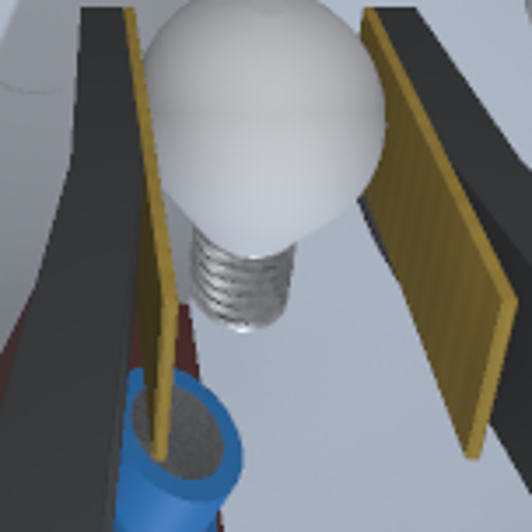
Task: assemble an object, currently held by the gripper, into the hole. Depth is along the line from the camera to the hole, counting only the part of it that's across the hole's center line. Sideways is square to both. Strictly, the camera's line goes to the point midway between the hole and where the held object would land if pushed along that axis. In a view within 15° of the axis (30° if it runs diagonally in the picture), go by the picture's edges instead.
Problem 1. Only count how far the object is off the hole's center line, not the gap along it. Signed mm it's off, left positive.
2.3 mm

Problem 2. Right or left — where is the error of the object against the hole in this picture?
Left

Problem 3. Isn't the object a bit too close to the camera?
Yes

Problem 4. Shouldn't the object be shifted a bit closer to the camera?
No

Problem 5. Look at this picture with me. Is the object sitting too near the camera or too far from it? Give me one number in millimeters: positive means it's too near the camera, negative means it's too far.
+2.2 mm

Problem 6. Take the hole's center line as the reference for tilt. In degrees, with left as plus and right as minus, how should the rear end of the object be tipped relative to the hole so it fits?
-17°

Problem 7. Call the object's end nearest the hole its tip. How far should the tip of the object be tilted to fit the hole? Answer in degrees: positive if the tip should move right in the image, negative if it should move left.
-17°

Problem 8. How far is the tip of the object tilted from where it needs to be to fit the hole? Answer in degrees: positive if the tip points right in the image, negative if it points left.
+17°
